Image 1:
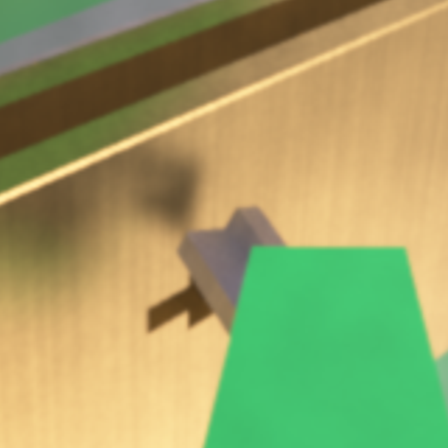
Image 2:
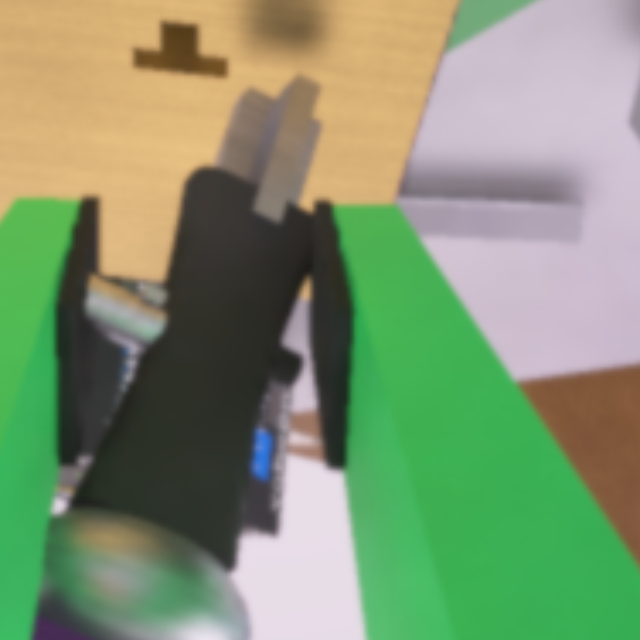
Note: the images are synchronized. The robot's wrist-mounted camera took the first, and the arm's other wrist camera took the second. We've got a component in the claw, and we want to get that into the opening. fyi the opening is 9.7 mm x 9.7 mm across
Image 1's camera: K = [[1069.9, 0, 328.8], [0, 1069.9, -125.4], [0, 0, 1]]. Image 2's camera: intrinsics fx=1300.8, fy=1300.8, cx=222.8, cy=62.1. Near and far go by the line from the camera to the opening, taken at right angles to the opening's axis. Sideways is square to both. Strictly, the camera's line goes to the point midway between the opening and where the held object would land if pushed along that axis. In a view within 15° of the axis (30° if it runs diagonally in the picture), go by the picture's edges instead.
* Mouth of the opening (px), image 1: (183, 301)
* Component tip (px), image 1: (211, 237)
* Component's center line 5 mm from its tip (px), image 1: (234, 271)
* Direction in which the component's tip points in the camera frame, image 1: [-0.56, -0.51, 0.66]
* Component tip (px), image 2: (291, 98)
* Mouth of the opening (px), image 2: (179, 48)
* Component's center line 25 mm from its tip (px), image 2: (219, 322)
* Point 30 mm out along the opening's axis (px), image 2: (133, 341)
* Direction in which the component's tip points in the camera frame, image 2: [0.28, -0.75, 0.60]
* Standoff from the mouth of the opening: 3.6 mm
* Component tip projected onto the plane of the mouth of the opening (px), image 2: (294, 66)
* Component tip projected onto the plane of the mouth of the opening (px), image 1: (191, 218)
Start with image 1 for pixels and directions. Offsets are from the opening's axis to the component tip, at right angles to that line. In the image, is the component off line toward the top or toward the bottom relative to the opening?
Toward the top
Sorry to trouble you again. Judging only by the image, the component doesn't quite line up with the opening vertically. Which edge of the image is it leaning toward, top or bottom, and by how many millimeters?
Top, 6.9 mm
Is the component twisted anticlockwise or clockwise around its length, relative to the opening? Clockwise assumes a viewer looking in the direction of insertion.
Clockwise
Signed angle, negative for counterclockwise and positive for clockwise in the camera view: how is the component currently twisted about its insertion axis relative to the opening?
21°
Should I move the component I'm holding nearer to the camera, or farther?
I should move it farther.
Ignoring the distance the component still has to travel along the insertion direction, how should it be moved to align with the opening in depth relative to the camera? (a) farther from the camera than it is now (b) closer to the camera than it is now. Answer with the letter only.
a
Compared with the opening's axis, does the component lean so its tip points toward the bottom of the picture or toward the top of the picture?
Up
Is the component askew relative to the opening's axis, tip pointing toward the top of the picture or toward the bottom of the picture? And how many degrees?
11° up
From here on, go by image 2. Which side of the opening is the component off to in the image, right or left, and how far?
Right, 11.5 mm
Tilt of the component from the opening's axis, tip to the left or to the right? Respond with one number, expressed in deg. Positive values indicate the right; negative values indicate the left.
10
